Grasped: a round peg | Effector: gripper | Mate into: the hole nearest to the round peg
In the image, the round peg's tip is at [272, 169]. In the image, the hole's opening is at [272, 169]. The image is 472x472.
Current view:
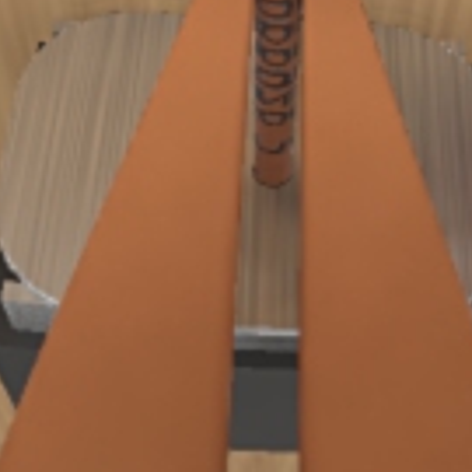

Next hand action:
It's lined up and straight, so slide it straight in.
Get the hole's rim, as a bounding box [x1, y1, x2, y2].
[252, 153, 292, 186]
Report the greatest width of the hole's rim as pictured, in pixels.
41 px
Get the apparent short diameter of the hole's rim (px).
33 px
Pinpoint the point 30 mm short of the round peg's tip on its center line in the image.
[276, 52]
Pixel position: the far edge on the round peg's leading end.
[272, 153]
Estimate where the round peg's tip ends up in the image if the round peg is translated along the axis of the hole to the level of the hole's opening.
[272, 169]
